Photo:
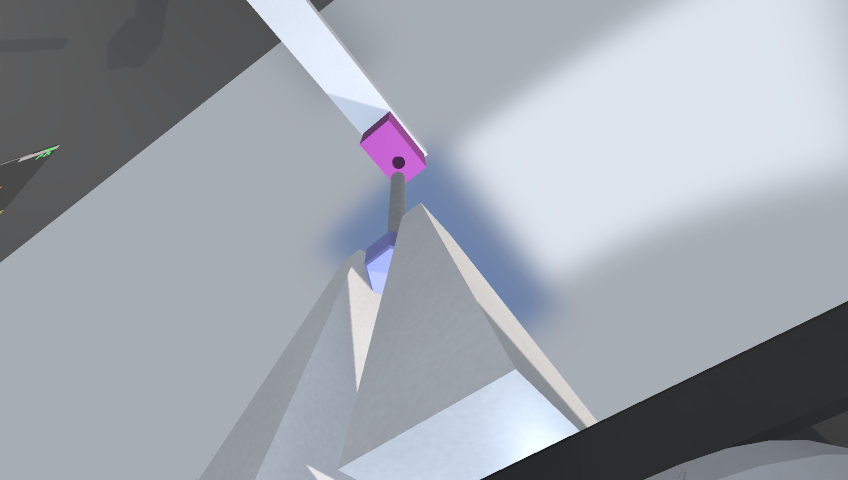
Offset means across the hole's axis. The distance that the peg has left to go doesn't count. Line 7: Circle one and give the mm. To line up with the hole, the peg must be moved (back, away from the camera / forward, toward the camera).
Back, away from the camera, 5.2 mm
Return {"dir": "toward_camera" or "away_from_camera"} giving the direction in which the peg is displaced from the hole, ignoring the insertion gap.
{"dir": "toward_camera"}
